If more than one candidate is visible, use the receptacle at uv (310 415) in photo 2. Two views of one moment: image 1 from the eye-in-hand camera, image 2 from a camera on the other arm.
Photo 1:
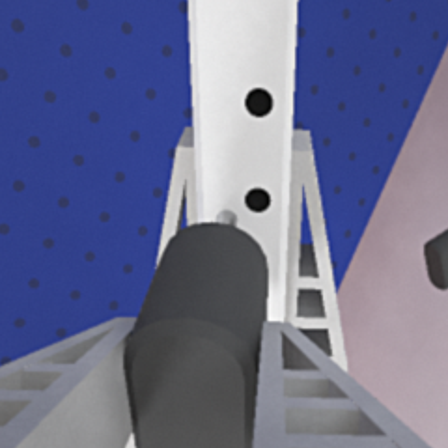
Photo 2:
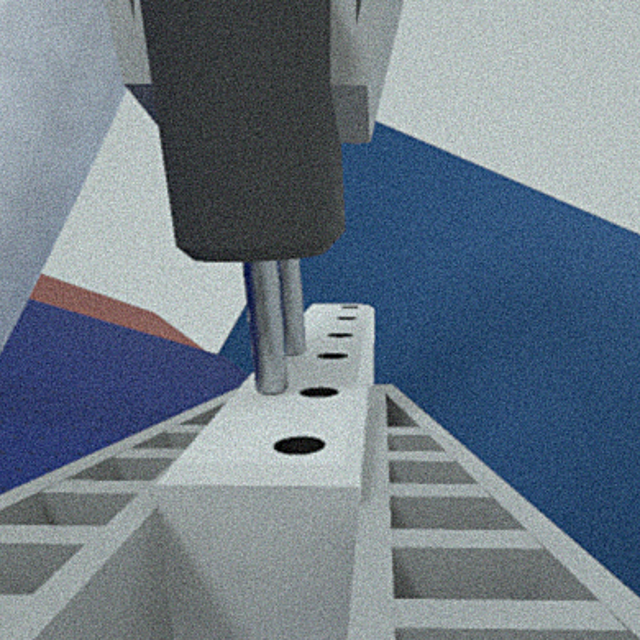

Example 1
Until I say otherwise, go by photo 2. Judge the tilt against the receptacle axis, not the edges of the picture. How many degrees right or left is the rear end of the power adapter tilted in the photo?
2.8° left.
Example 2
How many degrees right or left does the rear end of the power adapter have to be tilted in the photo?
2.8° right.
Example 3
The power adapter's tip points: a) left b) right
b
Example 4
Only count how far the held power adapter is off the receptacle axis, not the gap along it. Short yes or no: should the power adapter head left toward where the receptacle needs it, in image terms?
No
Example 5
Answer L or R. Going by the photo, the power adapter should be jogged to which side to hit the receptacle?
R
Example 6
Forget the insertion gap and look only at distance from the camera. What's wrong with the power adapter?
Too far from the camera.
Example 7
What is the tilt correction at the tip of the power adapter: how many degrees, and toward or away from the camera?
2.3° toward the camera
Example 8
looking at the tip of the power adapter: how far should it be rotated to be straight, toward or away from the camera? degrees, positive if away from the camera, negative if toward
-2.3°
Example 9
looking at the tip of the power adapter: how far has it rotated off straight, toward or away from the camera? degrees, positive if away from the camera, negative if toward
+2.3°
